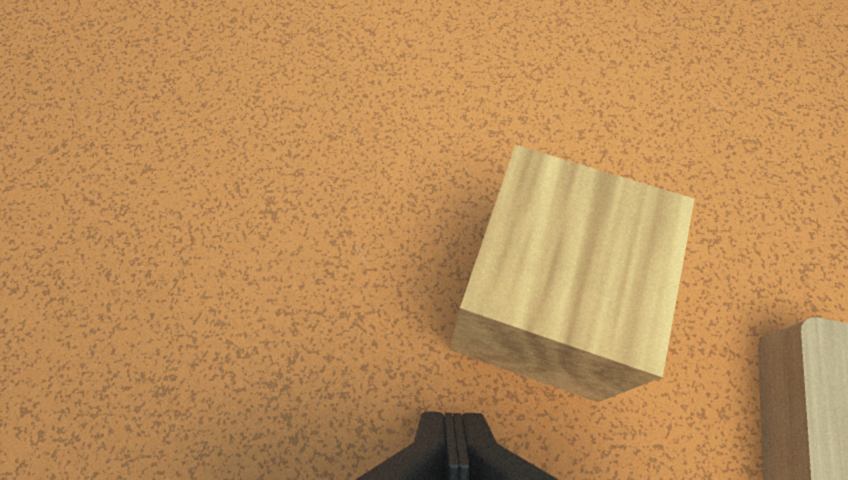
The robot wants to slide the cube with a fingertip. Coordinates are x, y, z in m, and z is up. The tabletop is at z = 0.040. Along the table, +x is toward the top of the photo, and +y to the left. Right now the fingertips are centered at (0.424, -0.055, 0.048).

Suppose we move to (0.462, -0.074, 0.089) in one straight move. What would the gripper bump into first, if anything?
The cube

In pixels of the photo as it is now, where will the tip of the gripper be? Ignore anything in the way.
(532, 279)

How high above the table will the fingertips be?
0.049 m
